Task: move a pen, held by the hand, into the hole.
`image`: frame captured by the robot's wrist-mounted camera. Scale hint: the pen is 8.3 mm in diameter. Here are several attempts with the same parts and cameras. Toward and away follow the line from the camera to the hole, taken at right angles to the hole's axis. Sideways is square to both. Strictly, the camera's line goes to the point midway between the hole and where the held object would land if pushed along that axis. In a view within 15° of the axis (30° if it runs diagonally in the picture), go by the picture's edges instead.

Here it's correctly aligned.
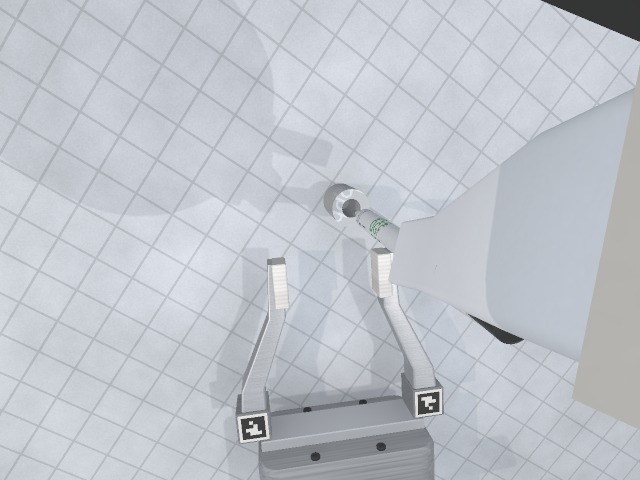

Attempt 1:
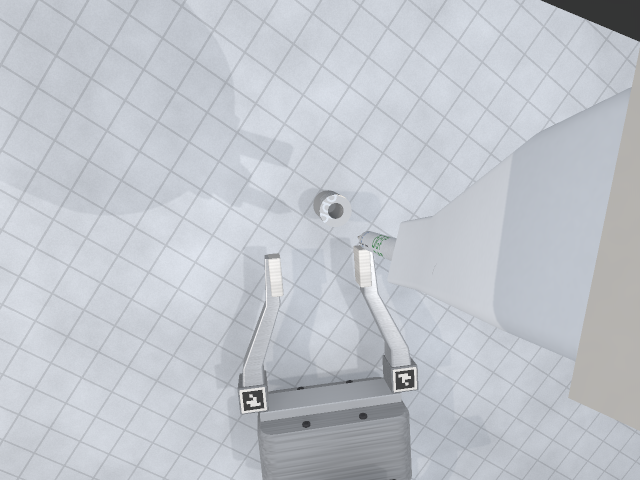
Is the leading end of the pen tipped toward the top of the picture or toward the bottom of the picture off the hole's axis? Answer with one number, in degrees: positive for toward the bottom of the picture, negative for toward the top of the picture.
6.6
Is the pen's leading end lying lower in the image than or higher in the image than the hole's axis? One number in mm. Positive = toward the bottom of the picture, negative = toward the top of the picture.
6.3
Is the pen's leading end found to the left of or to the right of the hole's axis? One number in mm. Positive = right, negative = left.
2.5

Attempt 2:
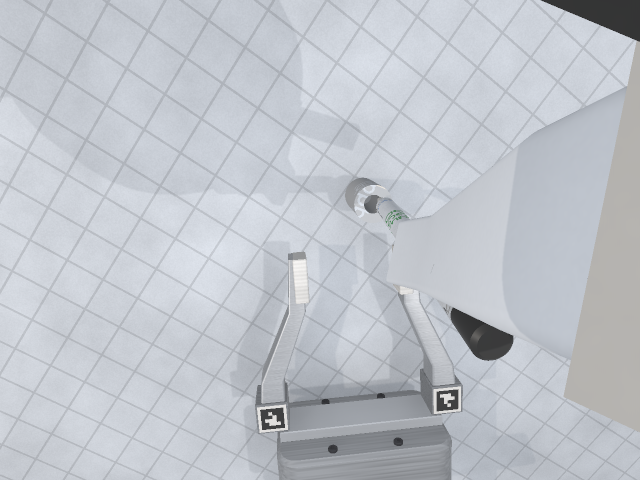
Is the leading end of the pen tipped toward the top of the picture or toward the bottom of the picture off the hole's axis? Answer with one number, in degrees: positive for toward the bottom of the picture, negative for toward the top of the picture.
-2.4
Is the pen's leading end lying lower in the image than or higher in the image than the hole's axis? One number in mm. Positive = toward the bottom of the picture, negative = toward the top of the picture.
-4.3
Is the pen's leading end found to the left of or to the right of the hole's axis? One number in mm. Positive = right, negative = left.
0.9

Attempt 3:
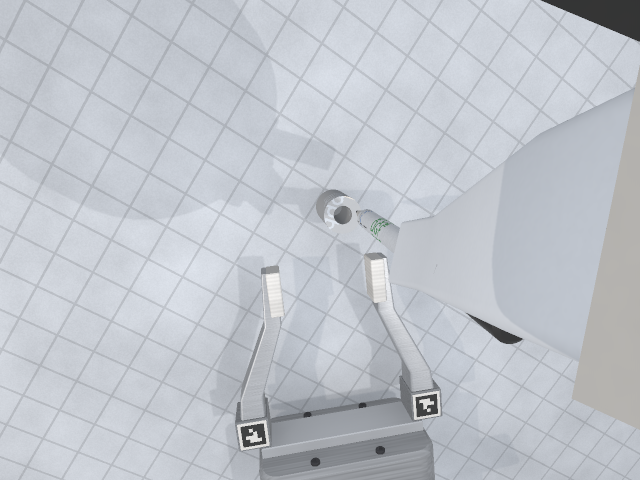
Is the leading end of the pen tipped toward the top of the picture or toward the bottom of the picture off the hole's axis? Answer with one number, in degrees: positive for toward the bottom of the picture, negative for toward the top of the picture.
0.1
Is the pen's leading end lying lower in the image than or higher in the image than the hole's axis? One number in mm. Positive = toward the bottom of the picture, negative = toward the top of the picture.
-3.3
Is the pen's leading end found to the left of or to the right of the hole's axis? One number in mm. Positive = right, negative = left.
4.8

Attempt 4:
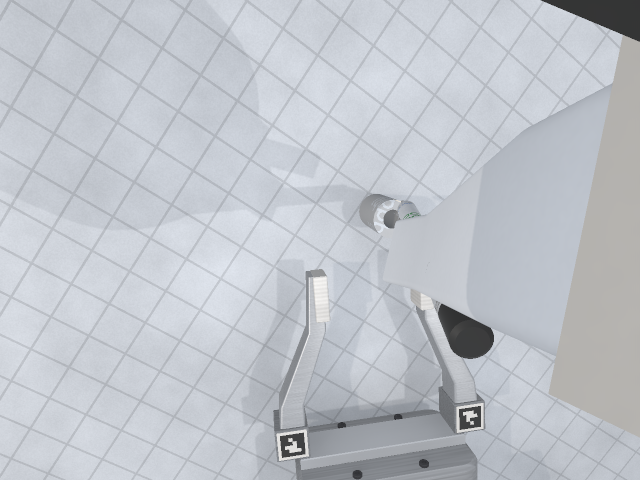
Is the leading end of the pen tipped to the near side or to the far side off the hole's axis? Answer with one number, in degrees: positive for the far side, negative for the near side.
10.9
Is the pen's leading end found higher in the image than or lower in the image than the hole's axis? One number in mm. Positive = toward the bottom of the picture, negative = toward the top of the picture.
-9.8

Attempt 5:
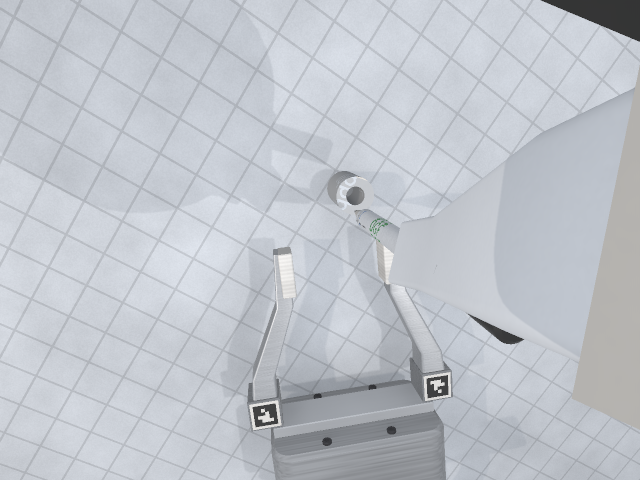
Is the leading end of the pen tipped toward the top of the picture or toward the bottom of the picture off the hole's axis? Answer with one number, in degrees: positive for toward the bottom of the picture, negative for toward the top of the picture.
1.4
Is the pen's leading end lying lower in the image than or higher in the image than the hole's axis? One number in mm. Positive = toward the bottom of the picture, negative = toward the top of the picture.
5.8
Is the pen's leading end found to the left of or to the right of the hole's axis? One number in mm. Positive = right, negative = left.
-2.1

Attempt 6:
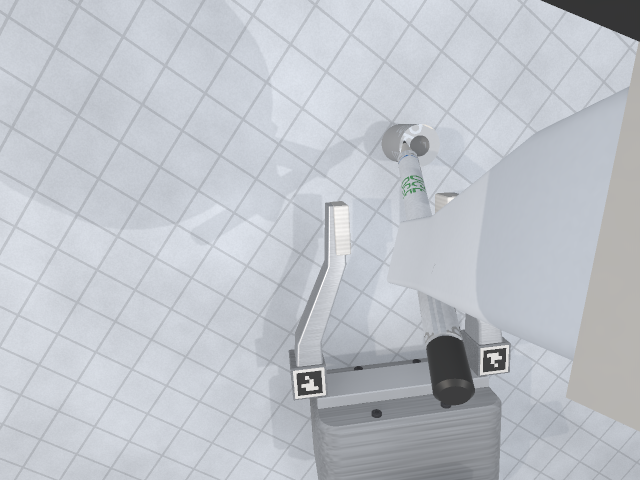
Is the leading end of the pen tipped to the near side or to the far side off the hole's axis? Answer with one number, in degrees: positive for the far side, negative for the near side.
10.4
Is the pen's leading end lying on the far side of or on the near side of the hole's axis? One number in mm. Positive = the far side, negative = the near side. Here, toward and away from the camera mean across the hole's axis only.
-8.0
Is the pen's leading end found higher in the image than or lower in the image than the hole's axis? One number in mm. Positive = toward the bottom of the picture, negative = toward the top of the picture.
-1.1

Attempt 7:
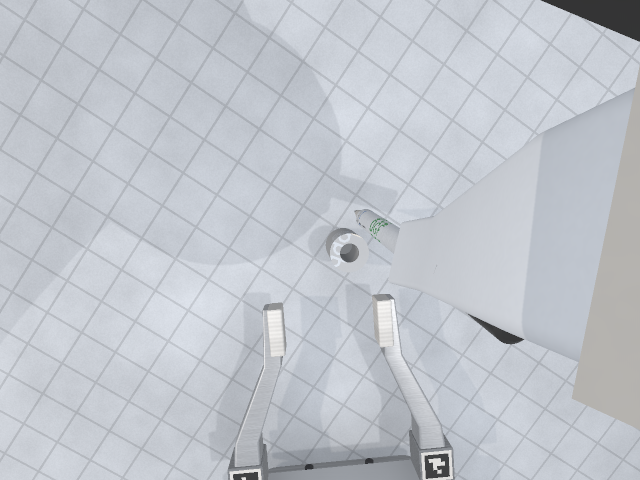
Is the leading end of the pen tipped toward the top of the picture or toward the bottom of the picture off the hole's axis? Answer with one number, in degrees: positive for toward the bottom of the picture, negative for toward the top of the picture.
-6.2
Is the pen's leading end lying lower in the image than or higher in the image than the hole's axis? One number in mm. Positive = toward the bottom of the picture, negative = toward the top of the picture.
-20.5
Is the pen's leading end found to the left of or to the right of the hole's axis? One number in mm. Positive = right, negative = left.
2.4
